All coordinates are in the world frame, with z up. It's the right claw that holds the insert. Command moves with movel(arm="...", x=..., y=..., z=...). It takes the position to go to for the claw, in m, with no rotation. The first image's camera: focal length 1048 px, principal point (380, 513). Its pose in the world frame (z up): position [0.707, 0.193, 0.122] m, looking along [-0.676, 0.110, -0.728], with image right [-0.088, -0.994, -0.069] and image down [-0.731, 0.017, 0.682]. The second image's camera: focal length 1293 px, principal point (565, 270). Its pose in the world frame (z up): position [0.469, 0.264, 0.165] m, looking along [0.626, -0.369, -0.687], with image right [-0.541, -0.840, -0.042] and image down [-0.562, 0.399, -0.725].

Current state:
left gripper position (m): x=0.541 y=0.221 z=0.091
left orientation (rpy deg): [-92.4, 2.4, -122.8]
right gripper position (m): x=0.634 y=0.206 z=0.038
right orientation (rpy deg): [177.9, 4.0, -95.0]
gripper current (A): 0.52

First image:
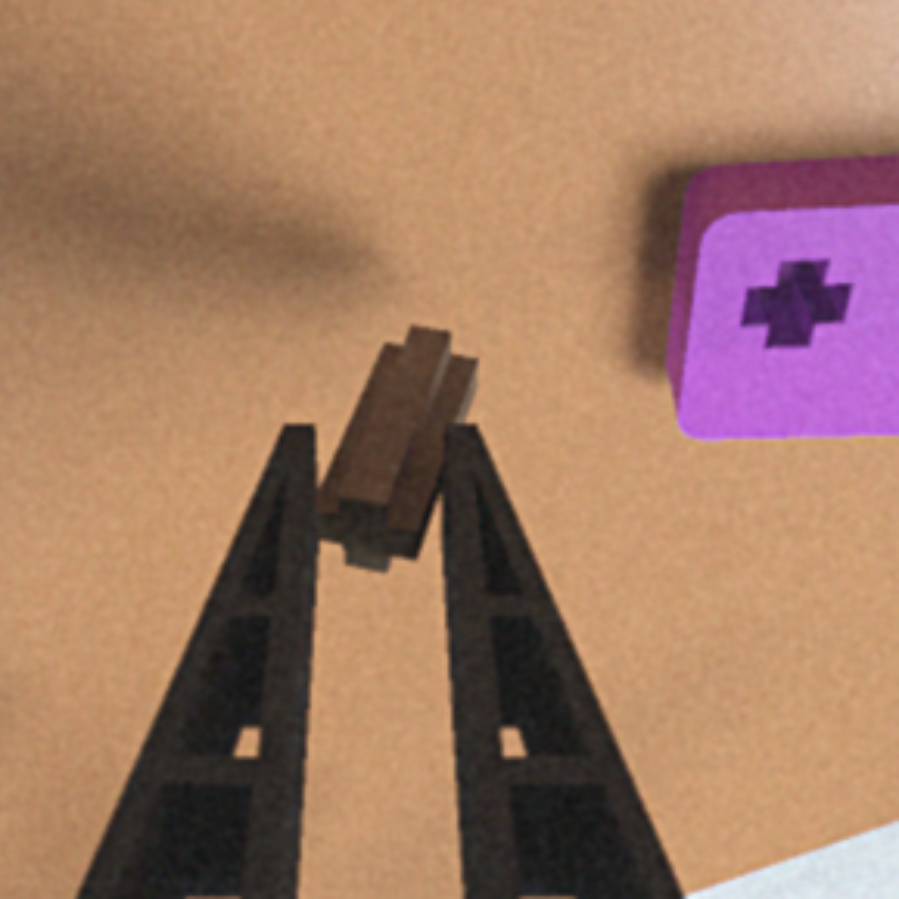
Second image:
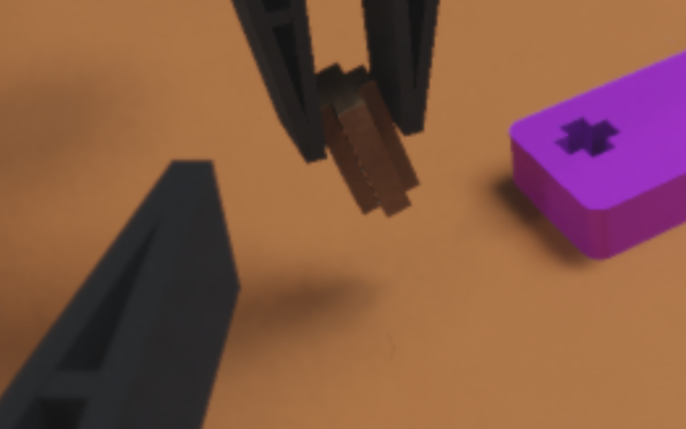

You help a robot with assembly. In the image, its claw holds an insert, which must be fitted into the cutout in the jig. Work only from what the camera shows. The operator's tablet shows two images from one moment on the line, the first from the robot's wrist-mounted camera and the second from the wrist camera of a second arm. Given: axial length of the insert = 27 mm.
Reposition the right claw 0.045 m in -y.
movel(arm="right", x=0.634, y=0.161, z=0.038)

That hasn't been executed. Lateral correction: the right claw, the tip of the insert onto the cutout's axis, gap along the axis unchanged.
movel(arm="right", x=0.635, y=0.163, z=0.038)

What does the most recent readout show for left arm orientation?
[-92.4, 2.4, -122.8]
